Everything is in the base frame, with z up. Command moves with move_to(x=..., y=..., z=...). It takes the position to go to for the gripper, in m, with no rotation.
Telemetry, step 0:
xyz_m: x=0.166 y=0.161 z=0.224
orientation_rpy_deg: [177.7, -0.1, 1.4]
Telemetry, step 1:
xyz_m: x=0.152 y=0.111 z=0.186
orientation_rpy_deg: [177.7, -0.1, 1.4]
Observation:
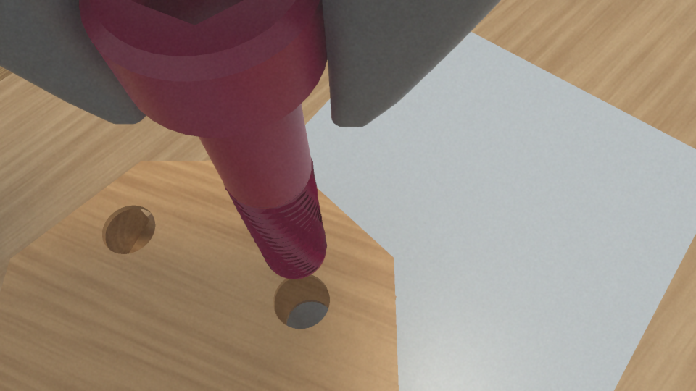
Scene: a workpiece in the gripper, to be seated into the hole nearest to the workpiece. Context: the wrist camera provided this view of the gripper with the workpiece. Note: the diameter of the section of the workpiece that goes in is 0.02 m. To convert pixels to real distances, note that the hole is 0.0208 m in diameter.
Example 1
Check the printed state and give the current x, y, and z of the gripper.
x=0.152 y=0.111 z=0.186
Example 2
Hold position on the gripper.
move_to(x=0.152, y=0.111, z=0.186)
